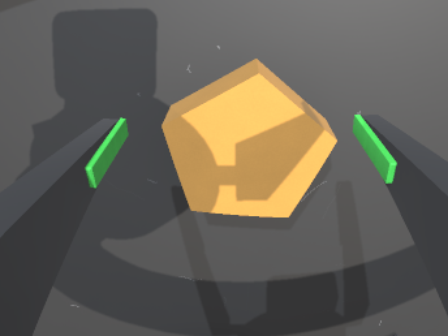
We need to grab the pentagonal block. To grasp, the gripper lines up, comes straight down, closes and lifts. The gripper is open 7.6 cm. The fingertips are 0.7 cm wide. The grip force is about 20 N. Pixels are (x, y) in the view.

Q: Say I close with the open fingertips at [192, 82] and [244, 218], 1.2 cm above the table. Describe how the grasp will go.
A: It's held firmly, and lifts cleanly.
